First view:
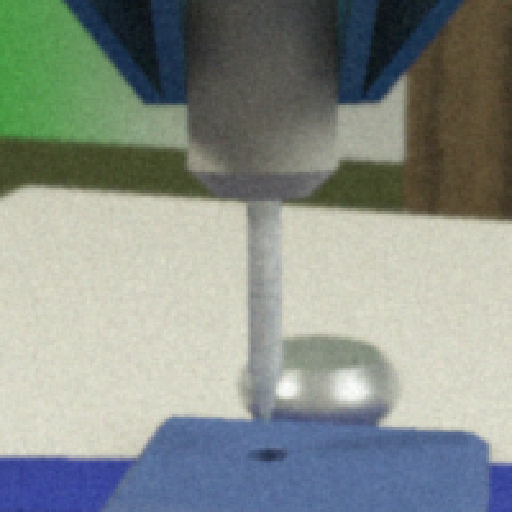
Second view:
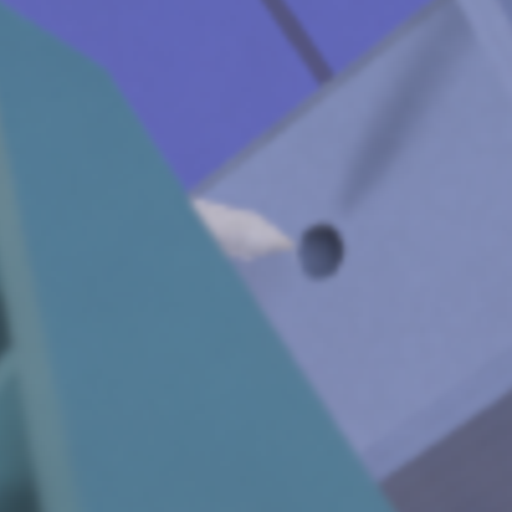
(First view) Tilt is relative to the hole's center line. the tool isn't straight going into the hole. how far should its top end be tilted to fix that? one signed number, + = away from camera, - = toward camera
-6.4°
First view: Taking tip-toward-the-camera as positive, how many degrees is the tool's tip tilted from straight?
6.4 degrees
